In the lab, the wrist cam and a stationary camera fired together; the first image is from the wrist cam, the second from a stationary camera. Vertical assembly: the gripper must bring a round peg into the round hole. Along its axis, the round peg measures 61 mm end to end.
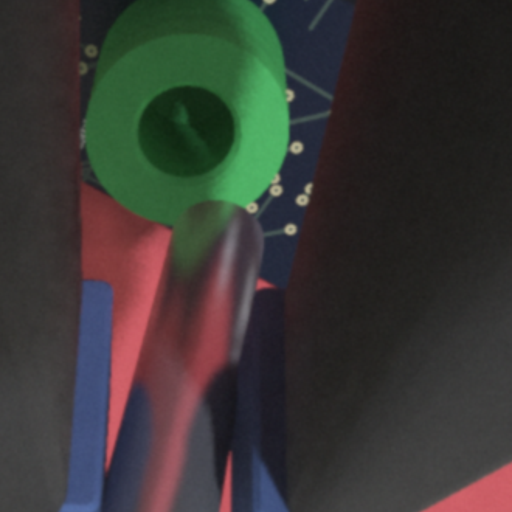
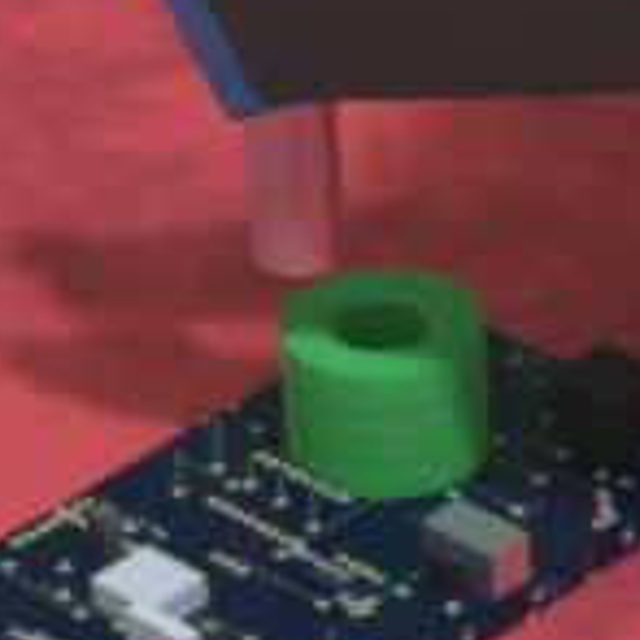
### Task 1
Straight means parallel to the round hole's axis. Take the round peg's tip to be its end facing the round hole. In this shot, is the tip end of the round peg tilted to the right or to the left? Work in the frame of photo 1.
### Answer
It's tilted to the right.
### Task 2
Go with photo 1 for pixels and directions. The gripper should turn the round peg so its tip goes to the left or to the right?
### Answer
So the tip goes to the left.
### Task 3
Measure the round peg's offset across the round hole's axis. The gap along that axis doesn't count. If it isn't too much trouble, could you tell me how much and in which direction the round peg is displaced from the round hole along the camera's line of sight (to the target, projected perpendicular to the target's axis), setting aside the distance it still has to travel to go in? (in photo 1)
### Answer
7.3 mm away from the camera
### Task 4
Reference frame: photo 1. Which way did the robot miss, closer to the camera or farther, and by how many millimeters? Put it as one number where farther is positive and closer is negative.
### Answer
+7.3 mm
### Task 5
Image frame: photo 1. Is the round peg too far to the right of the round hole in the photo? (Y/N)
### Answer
Y
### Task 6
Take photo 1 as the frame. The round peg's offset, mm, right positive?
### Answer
3.8 mm
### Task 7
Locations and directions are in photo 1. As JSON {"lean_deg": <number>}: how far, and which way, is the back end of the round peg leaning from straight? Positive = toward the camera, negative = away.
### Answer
{"lean_deg": -3}
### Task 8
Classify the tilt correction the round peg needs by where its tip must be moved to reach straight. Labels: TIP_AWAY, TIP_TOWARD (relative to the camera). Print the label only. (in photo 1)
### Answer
TIP_AWAY
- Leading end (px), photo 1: [217, 240]
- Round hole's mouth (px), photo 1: [185, 135]
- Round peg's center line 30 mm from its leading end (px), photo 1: [176, 429]
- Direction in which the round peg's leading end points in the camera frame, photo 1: [0.21, -0.70, 0.69]
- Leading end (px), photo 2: [301, 256]
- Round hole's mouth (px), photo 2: [381, 321]
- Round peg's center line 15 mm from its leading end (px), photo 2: [289, 123]
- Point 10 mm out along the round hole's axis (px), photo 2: [376, 240]
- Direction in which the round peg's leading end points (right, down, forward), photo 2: [0.02, 0.79, 0.61]
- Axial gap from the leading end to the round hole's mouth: 9.6 mm
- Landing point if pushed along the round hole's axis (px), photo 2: [306, 333]
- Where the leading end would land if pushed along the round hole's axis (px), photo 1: [218, 196]
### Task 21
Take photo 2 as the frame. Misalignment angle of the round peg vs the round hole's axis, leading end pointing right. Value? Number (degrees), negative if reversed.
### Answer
1
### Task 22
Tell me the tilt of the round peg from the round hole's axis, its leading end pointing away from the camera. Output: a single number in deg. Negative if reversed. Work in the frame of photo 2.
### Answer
-7
